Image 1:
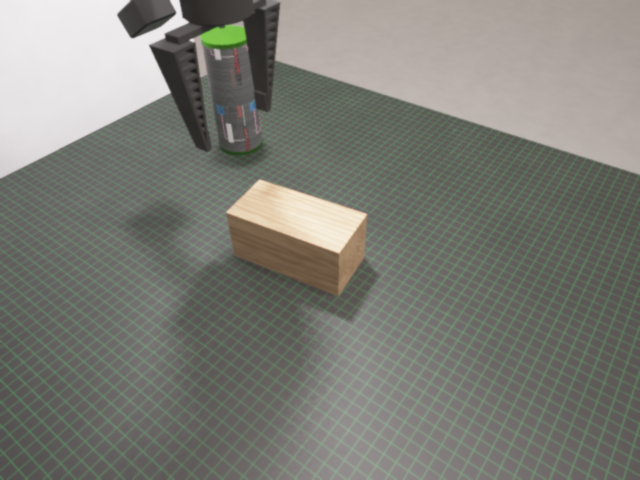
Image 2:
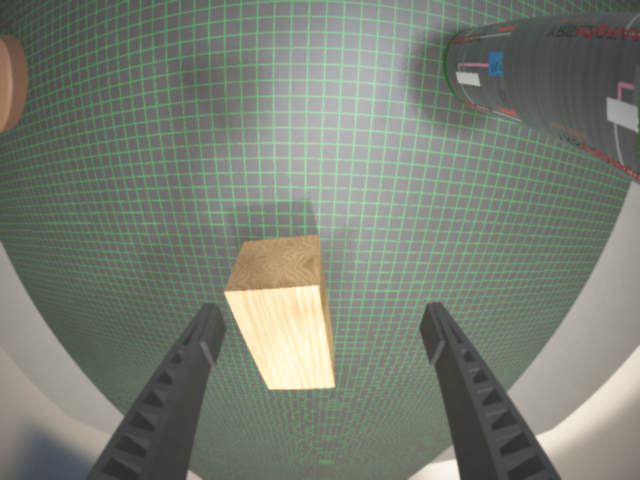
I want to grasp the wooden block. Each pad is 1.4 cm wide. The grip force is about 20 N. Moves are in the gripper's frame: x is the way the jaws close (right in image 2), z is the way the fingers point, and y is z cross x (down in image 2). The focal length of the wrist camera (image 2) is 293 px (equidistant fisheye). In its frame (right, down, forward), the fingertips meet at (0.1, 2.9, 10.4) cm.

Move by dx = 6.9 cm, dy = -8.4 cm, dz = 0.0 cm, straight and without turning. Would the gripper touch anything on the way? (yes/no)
yes
